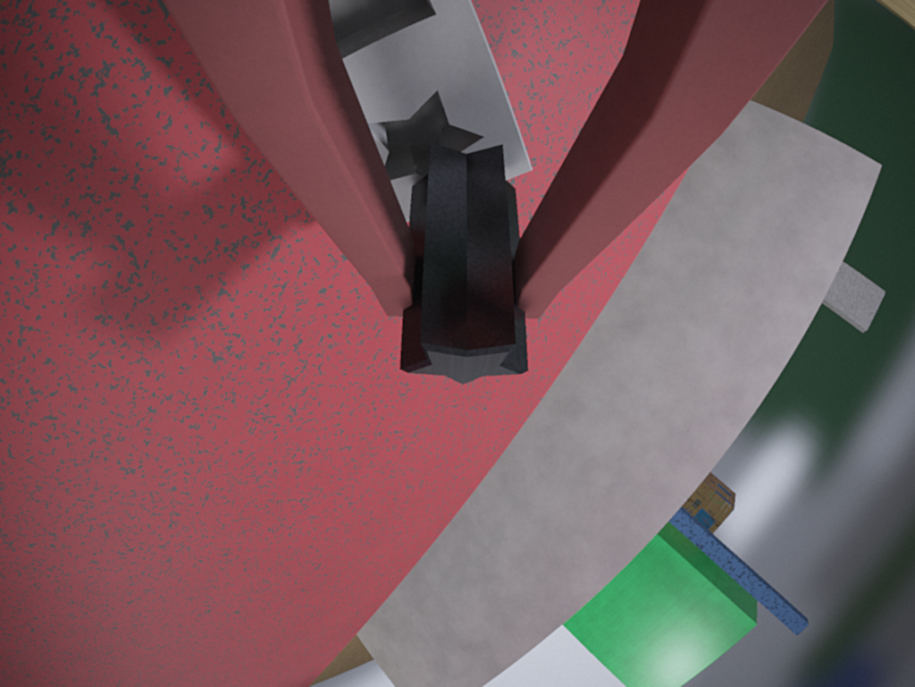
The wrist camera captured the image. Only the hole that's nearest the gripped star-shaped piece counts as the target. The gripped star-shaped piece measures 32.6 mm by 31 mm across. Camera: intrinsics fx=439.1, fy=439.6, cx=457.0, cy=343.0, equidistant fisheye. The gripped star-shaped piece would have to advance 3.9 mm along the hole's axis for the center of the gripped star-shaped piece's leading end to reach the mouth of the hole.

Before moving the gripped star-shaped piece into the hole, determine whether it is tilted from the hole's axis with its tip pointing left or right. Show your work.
Tip at [464, 172]
50 mm back along its center line: [465, 323]
If it were straight, that would be at [509, 297]
The difference has a component of 50.6 px left
At about 4.19 px/mm, that's 50.6 / 4.19 = 12.1 mm
Its rear end leans asin(12.1 / 50) = 14° that way, so its tip points right
=> right

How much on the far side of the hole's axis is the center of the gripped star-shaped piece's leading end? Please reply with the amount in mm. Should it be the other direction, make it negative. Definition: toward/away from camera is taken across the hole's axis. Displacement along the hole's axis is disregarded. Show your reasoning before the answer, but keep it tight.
Tip at [464, 172], hole at [423, 145]
Gap along the axis ≈ 3.9 mm
Pushed straight in, it lands at [462, 165]
Its miss has a component of 31.0 px to the far side
Scale that way ≈ 2.68 px/mm
Offset = 31.0 / 2.68 = 11.6 mm
=> 11.6

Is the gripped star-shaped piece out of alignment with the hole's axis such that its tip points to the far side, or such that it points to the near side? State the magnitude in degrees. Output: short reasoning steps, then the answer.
If it were straight, the gripped star-shaped piece would be seen about 37° from end-on
It's seen about 47° from end-on
Its rear end leans 47 - 37 = 10° to the far side, so its tip points to the near side
=> near side, 10°

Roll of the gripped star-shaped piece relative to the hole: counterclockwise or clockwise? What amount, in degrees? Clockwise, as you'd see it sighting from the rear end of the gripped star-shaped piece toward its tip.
clockwise, 21°

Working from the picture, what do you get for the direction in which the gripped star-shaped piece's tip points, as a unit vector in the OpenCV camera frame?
[0.01, -0.94, 0.35]

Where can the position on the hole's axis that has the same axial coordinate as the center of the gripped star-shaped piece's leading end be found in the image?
[425, 152]

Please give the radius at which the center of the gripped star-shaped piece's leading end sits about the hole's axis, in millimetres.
14.8 mm
